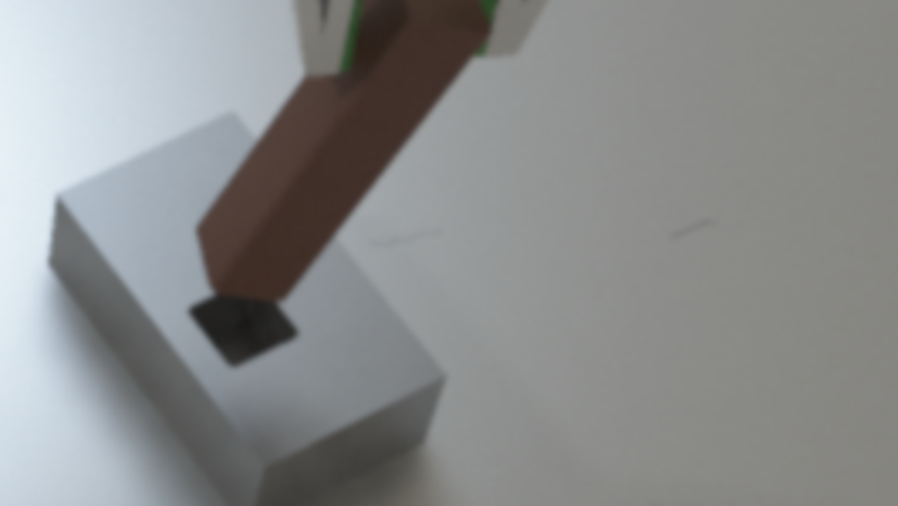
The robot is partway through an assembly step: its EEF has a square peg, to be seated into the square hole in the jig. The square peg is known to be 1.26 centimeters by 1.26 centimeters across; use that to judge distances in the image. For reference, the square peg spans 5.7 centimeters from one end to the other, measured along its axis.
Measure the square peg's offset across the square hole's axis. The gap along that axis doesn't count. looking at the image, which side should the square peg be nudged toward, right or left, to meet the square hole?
right
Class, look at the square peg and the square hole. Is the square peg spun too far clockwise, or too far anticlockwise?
clockwise
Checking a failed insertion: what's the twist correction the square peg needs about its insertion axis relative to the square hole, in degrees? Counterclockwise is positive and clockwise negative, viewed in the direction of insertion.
23°
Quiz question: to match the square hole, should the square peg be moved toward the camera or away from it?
Away from it
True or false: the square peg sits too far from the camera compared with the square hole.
False
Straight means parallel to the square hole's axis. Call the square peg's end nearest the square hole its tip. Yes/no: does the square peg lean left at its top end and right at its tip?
no
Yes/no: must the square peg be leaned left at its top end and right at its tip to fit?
yes
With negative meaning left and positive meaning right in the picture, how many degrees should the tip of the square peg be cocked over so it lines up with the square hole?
19°
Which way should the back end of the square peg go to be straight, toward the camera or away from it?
Toward the camera, by 10°.
